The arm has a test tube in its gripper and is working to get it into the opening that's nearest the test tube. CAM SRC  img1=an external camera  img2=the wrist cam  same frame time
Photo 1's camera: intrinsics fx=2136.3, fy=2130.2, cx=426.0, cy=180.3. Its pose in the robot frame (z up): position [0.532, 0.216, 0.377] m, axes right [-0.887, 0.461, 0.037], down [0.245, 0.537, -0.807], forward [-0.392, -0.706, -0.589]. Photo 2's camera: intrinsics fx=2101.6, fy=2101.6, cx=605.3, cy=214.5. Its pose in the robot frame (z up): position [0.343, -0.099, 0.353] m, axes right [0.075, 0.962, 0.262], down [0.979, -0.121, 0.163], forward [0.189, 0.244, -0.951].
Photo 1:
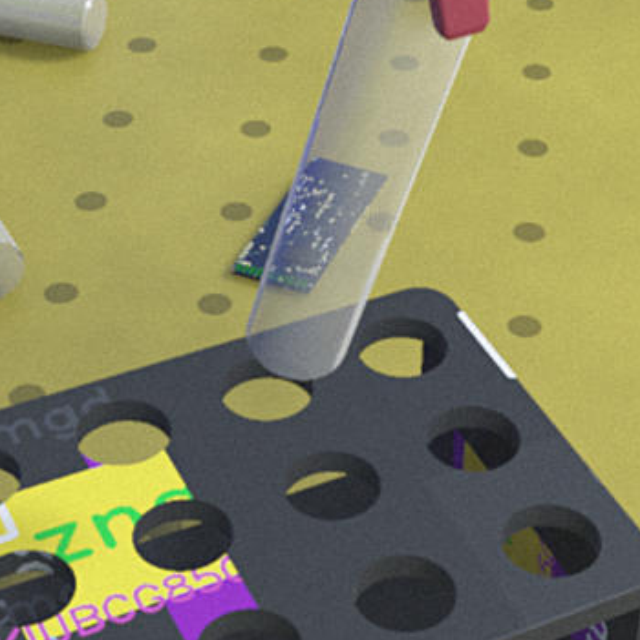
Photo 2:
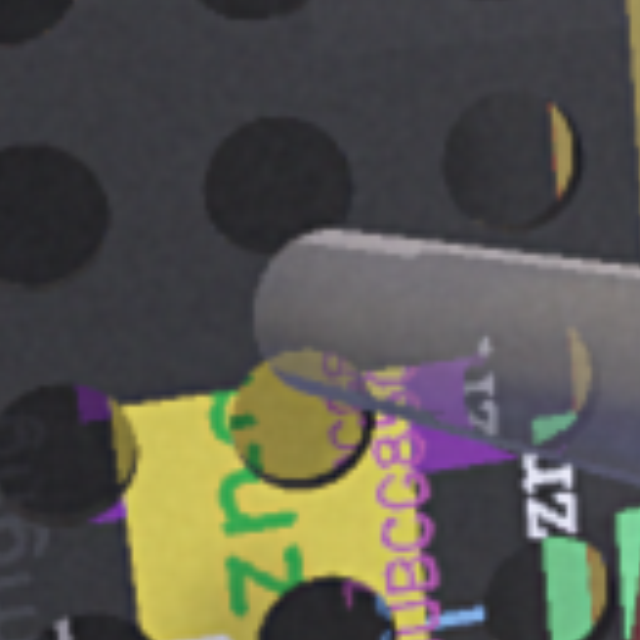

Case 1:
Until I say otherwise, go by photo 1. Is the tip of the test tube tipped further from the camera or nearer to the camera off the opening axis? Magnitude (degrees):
16° further
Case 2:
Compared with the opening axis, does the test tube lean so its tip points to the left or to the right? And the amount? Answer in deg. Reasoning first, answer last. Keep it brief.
Tip at [295, 339]
50 mm back along its center line: [351, 184]
If it were straight, that would be at [296, 128]
The difference has a component of 56.0 px to the right
At about 5.62 px/mm, that's 56.0 / 5.62 = 10.0 mm
Its back end leans asin(10.0 / 50) = 12° that way, so its tip points to the left
Answer: 12° left
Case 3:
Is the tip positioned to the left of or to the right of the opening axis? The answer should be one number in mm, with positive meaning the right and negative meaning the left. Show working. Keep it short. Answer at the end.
Tip at [295, 339], opening at [332, 485]
Gap along the axis ≈ 42.6 mm
Pushed straight in, it lands at [295, 497]
Its miss has a component of 36.6 px to the left
Scale that way ≈ 4.85 px/mm
Offset = 36.6 / 4.85 = 7.5 mm
Answer: -7.5
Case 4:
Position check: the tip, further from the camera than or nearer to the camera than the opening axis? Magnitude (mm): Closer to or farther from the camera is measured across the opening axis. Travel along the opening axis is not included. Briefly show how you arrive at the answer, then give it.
Tip at [295, 339], opening at [332, 485]
Gap along the axis ≈ 42.6 mm
Pushed straight in, it lands at [295, 497]
Its miss has a component of 12.0 px nearer to the camera
Scale that way ≈ 3.42 px/mm
Offset = 12.0 / 3.42 = 3.5 mm
Answer: 3.5 mm nearer
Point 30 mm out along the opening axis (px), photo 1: [333, 376]
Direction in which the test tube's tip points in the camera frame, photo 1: [-0.24, 0.61, 0.76]
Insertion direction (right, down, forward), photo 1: [-0.04, 0.81, 0.59]
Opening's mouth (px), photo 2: [279, 189]
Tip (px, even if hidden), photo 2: [326, 312]
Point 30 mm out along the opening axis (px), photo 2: [306, 226]
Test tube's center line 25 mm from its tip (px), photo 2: [427, 332]
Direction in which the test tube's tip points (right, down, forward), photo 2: [-0.55, -0.05, 0.83]
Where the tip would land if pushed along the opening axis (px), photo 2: [285, 248]
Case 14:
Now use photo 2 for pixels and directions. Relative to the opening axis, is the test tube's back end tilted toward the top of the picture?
Yes
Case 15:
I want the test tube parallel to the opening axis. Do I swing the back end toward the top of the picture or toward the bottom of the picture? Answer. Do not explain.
Down
